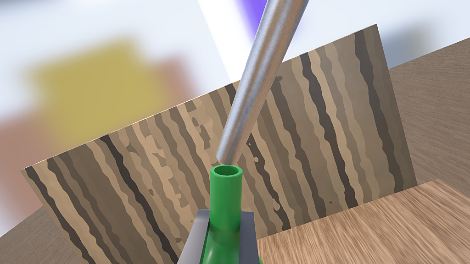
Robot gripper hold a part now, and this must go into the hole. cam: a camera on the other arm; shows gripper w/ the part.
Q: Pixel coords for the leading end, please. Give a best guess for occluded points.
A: [227, 155]
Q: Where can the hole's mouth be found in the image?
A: [226, 170]
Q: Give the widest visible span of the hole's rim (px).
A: 25 px
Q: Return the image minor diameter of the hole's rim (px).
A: 10 px
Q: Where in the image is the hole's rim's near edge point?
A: [226, 175]
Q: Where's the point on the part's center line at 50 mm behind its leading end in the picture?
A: [266, 56]
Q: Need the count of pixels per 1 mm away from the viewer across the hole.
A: 0.8
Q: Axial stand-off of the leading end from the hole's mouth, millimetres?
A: 10.6 mm
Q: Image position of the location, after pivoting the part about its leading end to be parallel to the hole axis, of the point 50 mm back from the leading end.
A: [230, 35]
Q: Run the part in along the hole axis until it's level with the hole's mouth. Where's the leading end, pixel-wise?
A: [226, 177]
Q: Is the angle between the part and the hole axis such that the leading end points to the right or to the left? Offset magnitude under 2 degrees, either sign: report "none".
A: Left
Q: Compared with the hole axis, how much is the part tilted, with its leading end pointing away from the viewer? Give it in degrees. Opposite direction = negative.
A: +30
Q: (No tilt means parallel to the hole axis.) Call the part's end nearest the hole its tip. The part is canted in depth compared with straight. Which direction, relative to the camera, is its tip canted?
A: Away from the camera
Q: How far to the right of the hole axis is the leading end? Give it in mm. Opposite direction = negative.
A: +0.3
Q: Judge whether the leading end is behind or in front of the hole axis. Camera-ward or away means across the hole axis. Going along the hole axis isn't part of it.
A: In front
